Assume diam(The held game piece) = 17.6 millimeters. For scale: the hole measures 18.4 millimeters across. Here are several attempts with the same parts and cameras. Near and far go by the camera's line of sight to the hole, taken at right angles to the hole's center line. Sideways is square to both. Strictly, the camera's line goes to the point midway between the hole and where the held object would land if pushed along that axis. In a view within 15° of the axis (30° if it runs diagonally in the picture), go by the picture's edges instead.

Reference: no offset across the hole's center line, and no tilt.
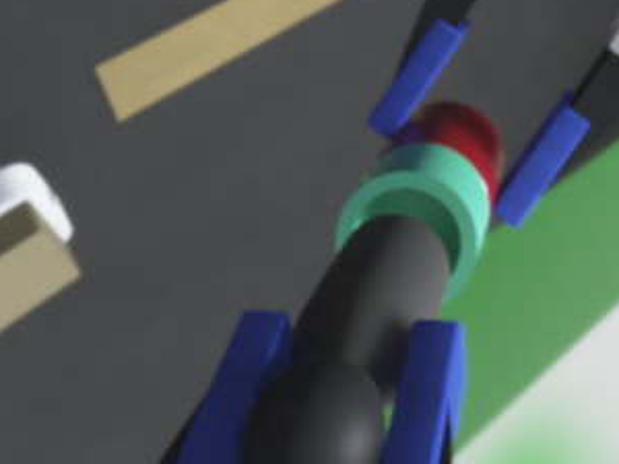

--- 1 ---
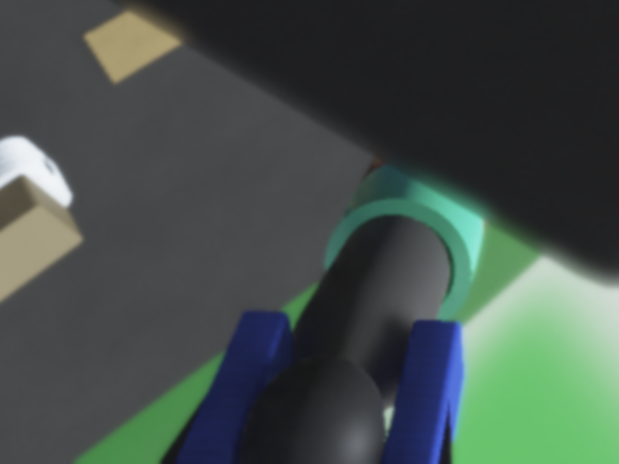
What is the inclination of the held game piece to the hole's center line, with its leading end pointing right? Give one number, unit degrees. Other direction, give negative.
2.4
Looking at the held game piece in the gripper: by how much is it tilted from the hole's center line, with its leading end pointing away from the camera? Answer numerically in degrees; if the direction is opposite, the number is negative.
6.3
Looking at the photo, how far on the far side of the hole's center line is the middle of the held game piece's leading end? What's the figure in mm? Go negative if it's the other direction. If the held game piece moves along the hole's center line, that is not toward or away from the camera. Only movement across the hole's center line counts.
-2
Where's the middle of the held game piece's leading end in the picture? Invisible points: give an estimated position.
(394, 268)
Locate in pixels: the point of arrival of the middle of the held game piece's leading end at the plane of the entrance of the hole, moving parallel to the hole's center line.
(399, 256)
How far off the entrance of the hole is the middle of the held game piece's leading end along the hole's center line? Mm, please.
3 mm

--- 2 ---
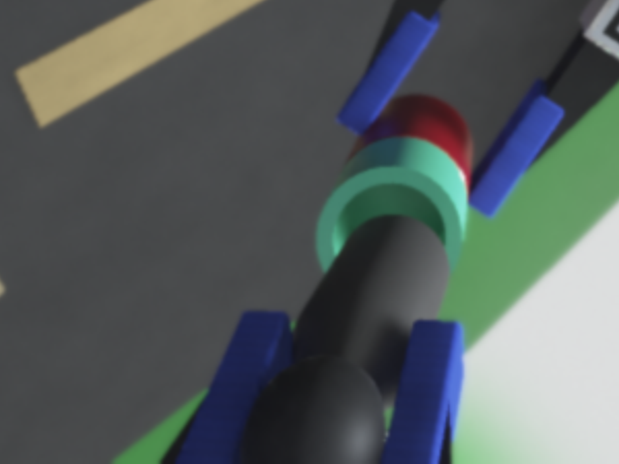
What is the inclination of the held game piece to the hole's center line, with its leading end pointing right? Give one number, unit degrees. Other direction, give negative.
6.2
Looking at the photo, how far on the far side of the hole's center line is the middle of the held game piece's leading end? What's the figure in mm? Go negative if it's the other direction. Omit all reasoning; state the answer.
1
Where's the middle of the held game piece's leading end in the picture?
(394, 268)
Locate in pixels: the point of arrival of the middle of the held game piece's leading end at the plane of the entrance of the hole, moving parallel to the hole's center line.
(400, 246)
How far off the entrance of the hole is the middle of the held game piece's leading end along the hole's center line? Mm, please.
7 mm

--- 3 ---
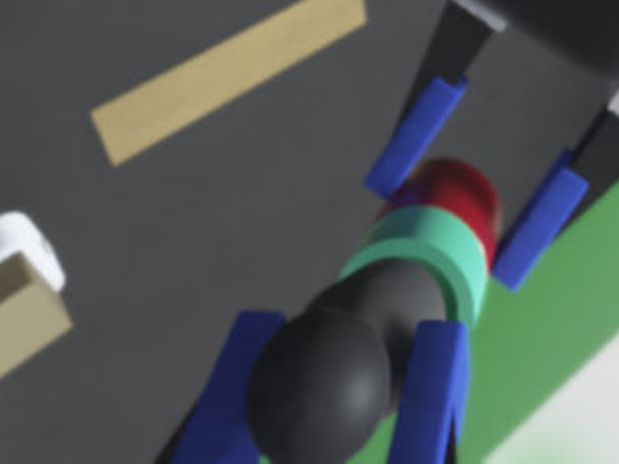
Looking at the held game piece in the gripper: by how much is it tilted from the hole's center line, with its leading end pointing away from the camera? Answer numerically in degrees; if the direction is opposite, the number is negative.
17.5
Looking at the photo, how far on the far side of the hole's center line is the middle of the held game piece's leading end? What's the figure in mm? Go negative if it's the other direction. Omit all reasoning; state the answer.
-3
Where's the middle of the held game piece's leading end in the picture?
(389, 319)
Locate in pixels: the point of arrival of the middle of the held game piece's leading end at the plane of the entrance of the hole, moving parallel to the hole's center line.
(401, 291)
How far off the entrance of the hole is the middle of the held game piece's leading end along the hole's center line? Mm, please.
8 mm

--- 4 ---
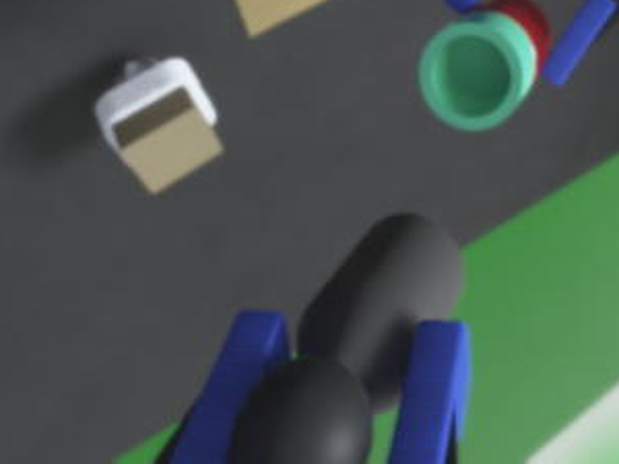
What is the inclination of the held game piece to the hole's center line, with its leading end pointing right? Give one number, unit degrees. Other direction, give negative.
0.1
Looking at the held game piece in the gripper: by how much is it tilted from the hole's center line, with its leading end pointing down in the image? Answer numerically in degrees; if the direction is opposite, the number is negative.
-1.0
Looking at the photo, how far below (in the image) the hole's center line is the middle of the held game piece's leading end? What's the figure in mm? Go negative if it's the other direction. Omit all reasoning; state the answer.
14
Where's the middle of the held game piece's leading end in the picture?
(411, 267)
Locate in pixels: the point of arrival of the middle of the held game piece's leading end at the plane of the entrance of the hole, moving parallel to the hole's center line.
(493, 142)
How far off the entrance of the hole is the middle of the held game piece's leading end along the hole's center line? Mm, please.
54 mm

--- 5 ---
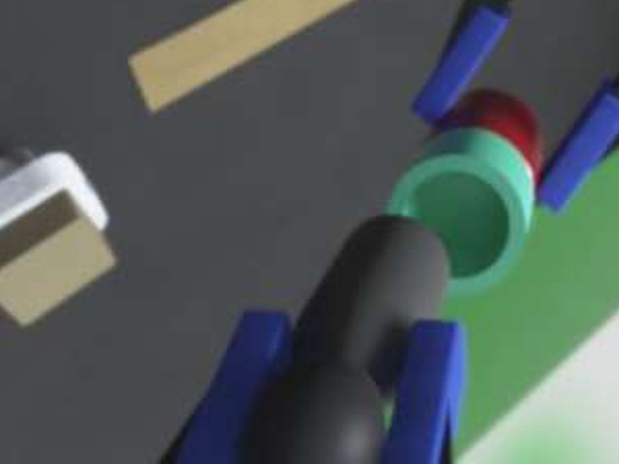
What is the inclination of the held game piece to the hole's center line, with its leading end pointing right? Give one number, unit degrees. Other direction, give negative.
-0.4
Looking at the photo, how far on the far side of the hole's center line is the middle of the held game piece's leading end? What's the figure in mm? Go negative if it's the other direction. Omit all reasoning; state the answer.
5
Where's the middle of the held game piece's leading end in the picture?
(394, 268)
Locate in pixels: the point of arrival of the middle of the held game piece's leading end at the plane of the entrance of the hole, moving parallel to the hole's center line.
(410, 235)
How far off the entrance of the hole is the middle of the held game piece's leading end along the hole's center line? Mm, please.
11 mm

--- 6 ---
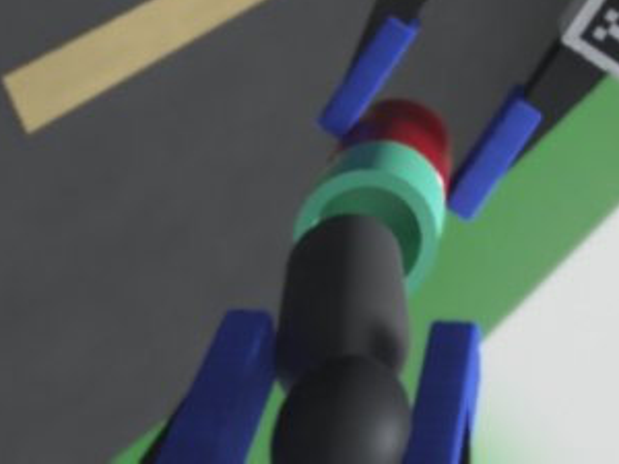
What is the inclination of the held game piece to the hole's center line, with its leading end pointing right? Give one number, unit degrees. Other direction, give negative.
-10.4
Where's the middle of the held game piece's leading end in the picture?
(344, 267)
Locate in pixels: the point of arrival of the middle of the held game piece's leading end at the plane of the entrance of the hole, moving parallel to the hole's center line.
(354, 240)
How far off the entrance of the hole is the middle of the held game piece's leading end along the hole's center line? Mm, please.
9 mm
